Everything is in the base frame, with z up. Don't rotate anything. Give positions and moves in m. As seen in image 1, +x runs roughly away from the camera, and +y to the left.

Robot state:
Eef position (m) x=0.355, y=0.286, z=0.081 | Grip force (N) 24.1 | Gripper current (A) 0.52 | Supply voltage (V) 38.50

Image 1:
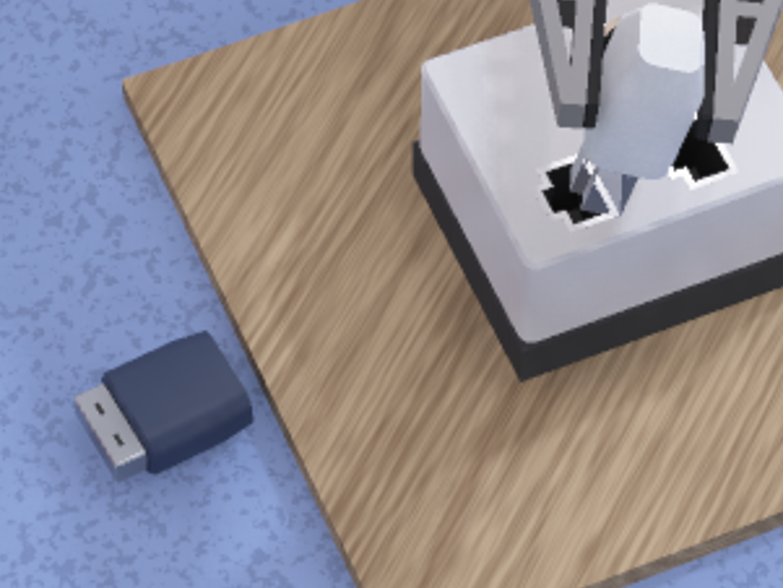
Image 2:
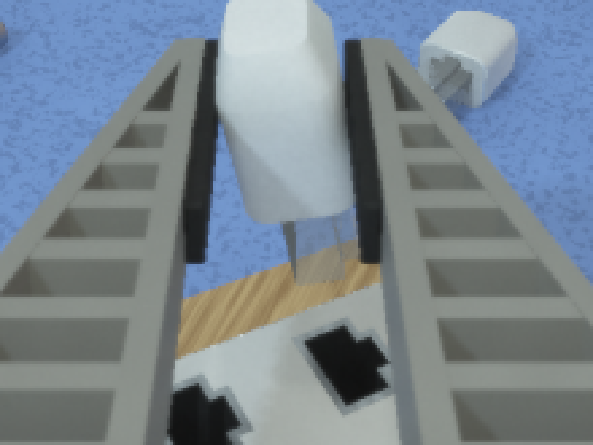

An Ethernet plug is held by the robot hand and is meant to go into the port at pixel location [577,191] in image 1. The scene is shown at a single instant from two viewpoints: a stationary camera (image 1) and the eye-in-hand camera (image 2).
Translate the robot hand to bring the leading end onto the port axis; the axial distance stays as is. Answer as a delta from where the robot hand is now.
x=0.008, y=0.003, z=0.000
